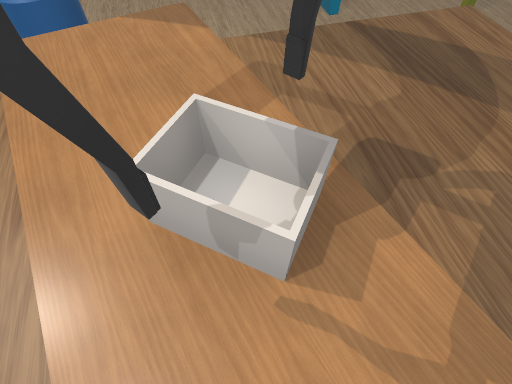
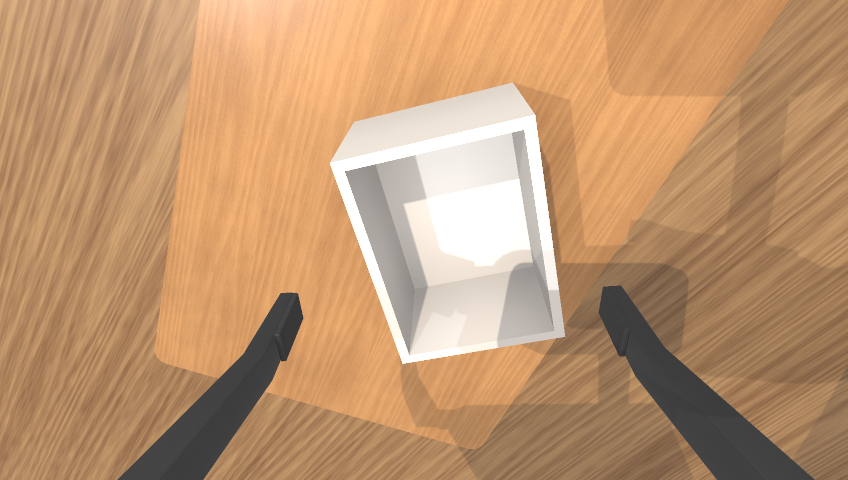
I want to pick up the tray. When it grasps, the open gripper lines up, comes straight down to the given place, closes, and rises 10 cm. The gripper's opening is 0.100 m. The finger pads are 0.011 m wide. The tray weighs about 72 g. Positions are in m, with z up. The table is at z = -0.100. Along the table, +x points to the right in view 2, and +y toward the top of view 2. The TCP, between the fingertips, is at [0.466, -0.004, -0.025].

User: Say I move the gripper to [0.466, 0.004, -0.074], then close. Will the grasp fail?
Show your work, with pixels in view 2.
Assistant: Open fingertips: [329, 219] and [570, 212]
Their height above the table: 0.026 m
Way in: clear.
The fingers overlap it by 0.026 m from their tips.
Width at the pads: 0.071 m
Once gripped, the pads press on it about 10° from head-on.
Weight: about 72 g
Center of mass: [456, 221], 0.006 m horizontally from the middle of where it's gripped
The pads can hold that.
Answer: No.
